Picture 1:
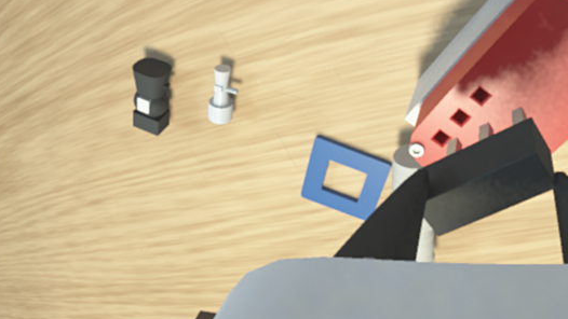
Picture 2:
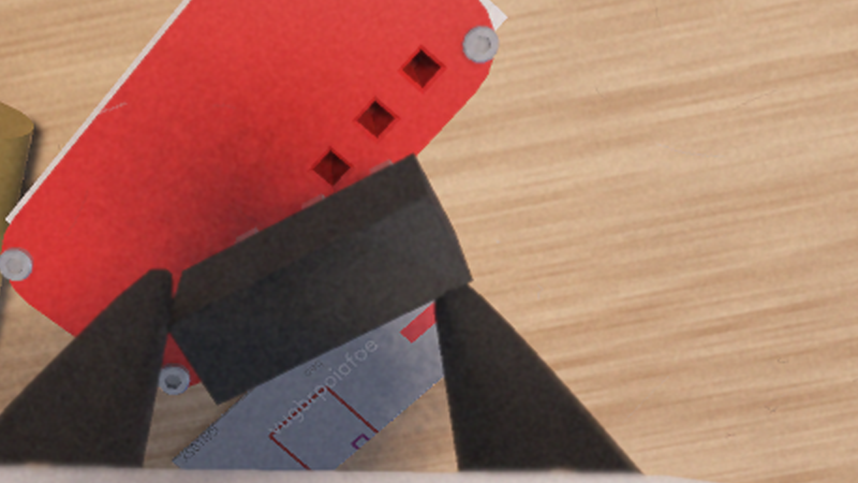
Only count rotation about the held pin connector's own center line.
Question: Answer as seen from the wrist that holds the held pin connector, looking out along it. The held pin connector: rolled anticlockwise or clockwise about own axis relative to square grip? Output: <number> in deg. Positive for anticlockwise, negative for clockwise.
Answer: 30
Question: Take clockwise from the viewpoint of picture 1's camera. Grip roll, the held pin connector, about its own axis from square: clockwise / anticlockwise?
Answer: anticlockwise
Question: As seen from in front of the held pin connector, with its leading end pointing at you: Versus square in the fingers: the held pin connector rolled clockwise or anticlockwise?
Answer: clockwise
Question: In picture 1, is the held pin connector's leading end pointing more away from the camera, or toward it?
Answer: away
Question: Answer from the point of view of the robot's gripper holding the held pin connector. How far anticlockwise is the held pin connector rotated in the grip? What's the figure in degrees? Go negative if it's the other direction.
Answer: 30
